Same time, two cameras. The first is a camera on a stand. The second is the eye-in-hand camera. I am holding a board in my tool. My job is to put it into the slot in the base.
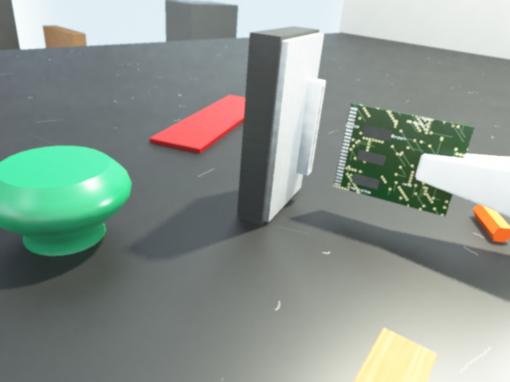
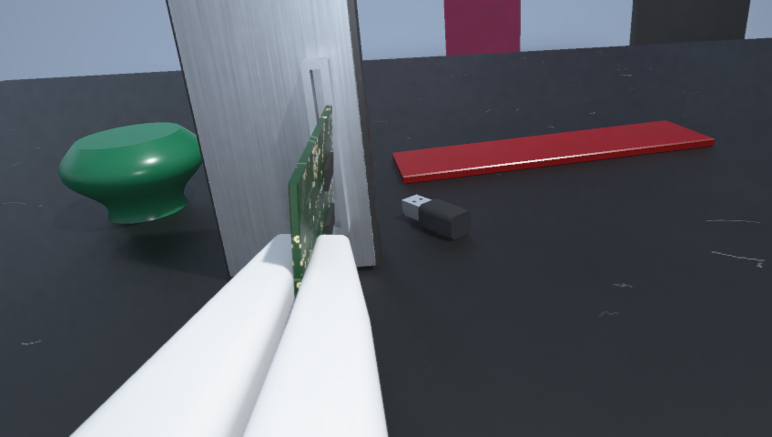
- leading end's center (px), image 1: (341, 146)
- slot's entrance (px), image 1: (316, 130)
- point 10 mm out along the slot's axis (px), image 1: (333, 134)
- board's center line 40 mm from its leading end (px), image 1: (415, 163)
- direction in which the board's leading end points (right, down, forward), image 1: [-0.90, -0.27, 0.36]
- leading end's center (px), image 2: (331, 191)
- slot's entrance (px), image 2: (326, 153)
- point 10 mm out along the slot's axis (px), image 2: (322, 163)
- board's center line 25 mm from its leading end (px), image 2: (321, 227)
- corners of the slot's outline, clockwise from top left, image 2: (309, 69), (320, 68), (341, 228), (331, 229)
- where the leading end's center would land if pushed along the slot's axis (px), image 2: (335, 173)
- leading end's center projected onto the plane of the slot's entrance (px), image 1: (315, 140)

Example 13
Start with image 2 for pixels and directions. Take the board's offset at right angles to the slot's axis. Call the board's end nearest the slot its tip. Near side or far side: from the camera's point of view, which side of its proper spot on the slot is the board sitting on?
Far side

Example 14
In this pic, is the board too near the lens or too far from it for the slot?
Too far

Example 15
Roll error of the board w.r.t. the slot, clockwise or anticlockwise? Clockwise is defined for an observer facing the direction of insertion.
clockwise

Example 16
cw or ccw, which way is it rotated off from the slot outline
cw

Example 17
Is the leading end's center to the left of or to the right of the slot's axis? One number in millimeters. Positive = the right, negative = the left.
4.5

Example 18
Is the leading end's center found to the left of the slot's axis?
no

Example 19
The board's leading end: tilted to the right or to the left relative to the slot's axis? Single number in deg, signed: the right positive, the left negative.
0.0

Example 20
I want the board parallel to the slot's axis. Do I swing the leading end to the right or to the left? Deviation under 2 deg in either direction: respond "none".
none

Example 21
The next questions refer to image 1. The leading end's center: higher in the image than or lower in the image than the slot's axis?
lower

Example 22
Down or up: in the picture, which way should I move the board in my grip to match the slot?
up
